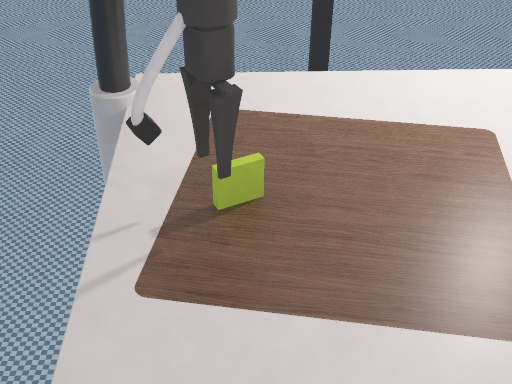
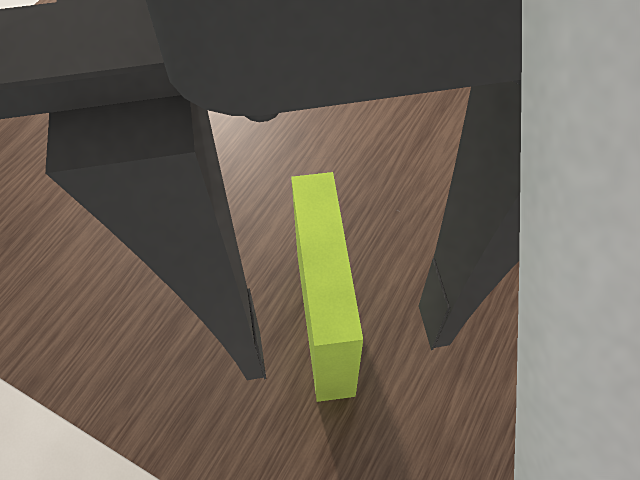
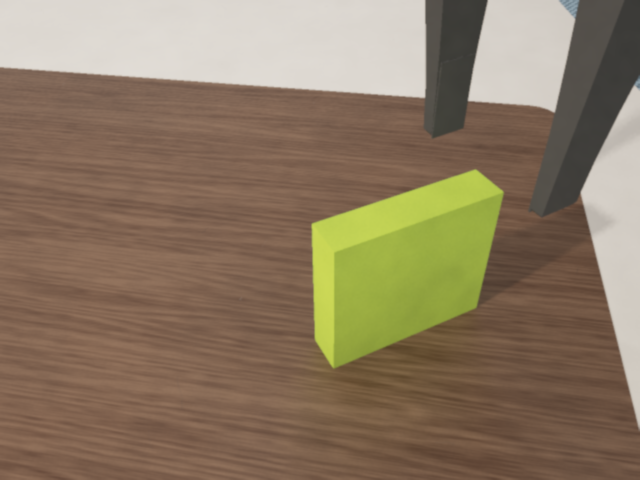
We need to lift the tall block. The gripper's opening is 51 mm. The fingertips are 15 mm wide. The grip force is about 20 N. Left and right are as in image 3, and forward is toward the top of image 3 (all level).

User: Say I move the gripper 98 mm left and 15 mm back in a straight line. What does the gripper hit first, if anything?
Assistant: Nothing
